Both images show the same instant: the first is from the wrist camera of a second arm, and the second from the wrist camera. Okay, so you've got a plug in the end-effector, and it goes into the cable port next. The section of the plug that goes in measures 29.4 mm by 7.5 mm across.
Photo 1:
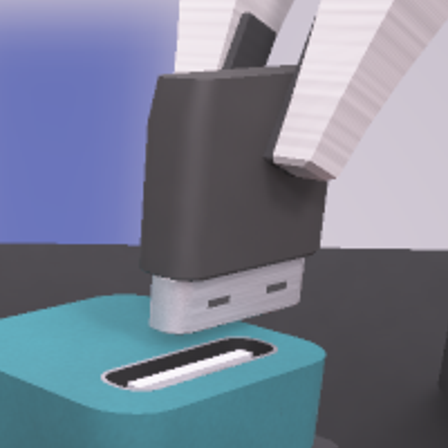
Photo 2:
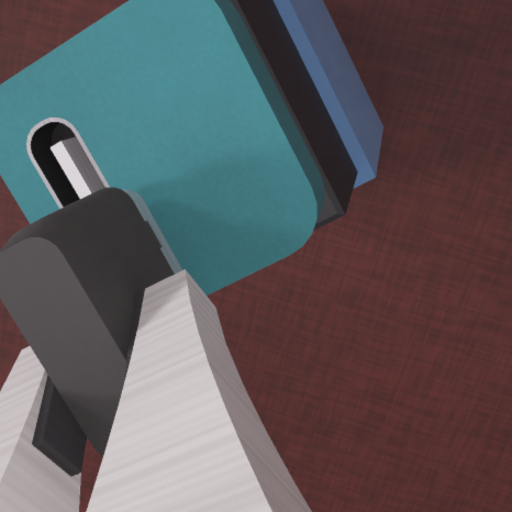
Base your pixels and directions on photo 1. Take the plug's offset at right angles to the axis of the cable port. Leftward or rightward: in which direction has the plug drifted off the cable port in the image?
Rightward

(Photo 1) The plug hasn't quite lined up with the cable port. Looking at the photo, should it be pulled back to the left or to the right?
It should be pulled back to the left.

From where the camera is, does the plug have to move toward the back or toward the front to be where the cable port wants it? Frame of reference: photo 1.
front

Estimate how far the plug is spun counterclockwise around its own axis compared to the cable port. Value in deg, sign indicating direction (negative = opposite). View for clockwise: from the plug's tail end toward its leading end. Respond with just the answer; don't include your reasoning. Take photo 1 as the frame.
0
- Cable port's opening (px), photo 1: (192, 362)
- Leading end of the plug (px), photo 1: (226, 313)
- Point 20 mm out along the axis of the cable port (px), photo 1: (204, 220)
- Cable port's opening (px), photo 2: (91, 210)
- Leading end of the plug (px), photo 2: (161, 274)
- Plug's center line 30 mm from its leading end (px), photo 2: (92, 341)
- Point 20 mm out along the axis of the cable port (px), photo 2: (38, 238)
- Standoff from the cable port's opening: 3.1 mm
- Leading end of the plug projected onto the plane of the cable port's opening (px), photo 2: (166, 269)
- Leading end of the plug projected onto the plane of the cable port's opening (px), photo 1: (224, 333)
